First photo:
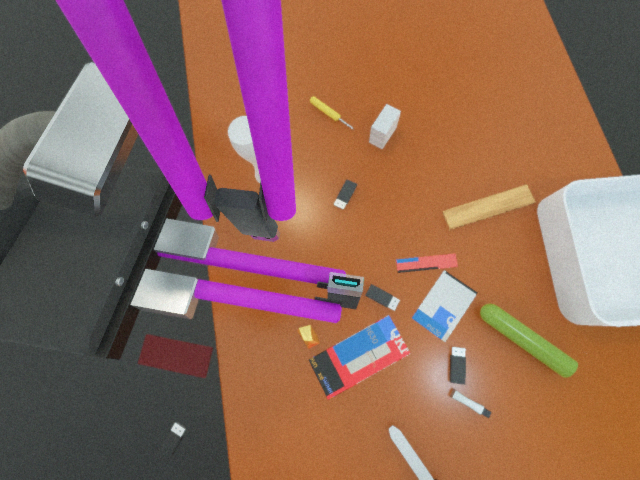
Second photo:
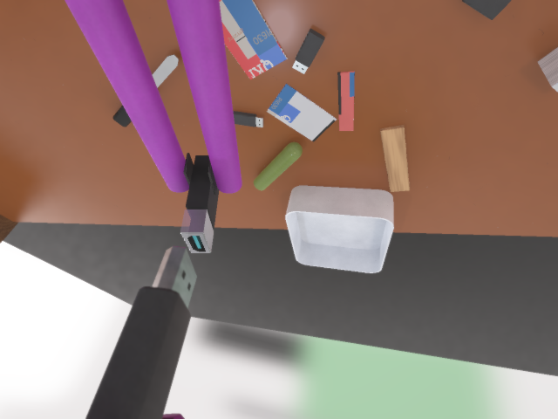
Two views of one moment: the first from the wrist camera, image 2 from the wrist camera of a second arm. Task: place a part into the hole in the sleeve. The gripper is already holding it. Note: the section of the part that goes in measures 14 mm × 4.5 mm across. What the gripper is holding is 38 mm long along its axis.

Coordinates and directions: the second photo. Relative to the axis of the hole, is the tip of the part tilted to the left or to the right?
right
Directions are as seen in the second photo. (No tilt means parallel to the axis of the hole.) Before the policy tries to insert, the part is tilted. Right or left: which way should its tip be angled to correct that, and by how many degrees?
Left, 7.6 degrees
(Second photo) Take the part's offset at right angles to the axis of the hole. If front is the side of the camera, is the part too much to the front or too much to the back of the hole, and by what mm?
Too much to the front, 40.9 mm.
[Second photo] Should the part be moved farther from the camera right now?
Yes
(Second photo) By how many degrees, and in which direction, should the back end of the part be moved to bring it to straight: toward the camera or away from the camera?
2.6°, away from the camera
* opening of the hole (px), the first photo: (346, 281)
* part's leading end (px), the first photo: (265, 236)
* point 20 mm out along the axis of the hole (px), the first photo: (348, 267)
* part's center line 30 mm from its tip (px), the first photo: (243, 208)
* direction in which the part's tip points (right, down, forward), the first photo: [0.11, 0.33, 0.94]
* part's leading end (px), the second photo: (182, 261)
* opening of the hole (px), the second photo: (196, 244)
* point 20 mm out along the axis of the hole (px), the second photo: (188, 297)
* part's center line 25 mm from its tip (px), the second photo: (135, 397)
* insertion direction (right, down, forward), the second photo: [-0.01, -0.84, 0.54]
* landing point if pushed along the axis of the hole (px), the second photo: (197, 178)
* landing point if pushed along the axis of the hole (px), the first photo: (272, 255)
